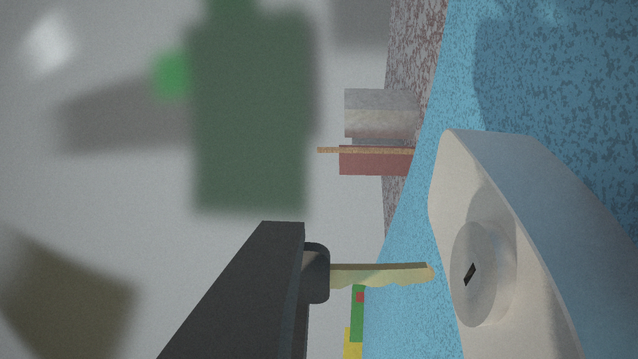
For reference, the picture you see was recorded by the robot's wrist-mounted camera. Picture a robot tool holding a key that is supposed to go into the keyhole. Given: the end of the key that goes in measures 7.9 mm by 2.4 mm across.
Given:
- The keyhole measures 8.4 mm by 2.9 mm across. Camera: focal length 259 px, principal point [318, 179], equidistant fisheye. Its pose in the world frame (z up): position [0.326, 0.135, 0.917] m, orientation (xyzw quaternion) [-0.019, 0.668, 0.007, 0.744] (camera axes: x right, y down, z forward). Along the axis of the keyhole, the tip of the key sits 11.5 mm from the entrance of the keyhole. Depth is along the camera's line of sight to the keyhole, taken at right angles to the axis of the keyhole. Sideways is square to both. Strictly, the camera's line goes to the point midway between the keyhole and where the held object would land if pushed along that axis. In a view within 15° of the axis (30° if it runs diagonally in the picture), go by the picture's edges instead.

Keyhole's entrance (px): [469, 274]
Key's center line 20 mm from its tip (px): [364, 276]
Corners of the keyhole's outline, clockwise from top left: [473, 261], [476, 269], [465, 286], [463, 279]
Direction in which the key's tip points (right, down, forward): [1.00, 0.01, -0.07]
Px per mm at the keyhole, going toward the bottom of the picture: 3.4
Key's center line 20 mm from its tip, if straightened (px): [364, 275]
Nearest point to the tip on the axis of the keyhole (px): [434, 277]
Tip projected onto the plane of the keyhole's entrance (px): [468, 271]
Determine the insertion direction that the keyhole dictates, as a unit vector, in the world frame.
[0.00, 0.00, -1.00]
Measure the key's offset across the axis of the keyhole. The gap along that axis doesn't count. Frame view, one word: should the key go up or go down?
down
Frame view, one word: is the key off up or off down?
up
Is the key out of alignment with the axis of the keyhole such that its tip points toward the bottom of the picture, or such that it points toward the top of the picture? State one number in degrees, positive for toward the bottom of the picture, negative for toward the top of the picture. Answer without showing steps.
-1
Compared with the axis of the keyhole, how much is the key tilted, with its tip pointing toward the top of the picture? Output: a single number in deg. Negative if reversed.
1
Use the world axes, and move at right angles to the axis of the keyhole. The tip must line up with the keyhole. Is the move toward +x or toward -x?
-x
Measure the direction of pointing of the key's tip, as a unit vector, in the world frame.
[0.04, -0.01, -1.00]
